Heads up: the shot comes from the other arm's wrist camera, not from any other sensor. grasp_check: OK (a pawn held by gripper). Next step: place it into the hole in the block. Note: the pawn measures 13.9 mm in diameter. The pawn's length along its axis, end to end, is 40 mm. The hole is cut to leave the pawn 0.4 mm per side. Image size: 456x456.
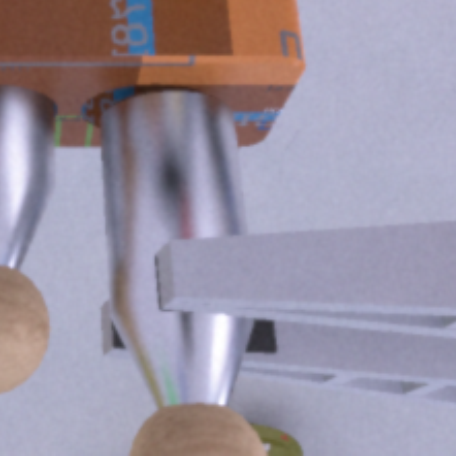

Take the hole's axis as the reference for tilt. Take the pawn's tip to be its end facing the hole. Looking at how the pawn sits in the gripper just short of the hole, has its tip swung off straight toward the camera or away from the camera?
Its tip has swung 3° away from the camera.
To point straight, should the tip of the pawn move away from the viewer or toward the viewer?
toward
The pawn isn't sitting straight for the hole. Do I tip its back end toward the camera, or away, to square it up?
Away
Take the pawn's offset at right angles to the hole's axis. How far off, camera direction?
3 mm too close to the camera.
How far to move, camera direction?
3 mm away from the camera.
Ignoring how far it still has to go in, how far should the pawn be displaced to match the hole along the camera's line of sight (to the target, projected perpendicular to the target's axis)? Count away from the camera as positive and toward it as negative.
+3 mm
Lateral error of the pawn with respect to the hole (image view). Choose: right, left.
Right
